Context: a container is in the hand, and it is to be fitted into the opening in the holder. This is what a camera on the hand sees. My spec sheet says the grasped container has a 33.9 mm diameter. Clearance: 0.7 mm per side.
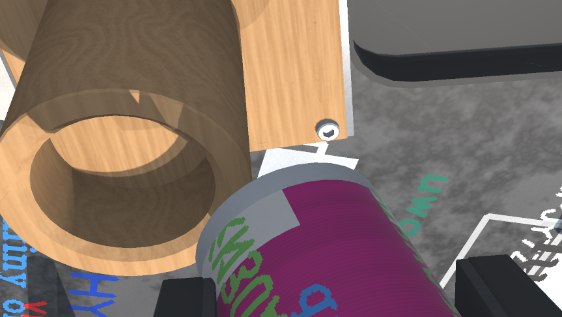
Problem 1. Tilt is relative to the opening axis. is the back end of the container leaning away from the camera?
no

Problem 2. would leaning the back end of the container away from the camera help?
yes
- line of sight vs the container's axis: 51°
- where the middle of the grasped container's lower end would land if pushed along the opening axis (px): (280, 185)
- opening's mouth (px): (122, 195)
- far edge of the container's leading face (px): (279, 284)
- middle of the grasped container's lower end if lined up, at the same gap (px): (116, 239)

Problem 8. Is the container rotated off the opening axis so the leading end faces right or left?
left

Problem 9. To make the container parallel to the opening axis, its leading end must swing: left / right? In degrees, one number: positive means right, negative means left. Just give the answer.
15

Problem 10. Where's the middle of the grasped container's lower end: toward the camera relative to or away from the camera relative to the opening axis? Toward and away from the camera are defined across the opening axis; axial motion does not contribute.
toward

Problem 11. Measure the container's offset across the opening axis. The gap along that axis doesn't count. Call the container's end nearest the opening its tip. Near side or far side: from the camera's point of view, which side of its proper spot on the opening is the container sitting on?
Near side
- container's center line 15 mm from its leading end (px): (318, 296)
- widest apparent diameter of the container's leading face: 169 px
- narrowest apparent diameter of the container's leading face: 108 px

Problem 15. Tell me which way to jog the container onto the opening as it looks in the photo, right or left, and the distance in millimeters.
Left, 30 millimeters
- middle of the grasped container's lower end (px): (285, 229)
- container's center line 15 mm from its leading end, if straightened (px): (294, 301)
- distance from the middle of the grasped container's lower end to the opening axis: 30 mm
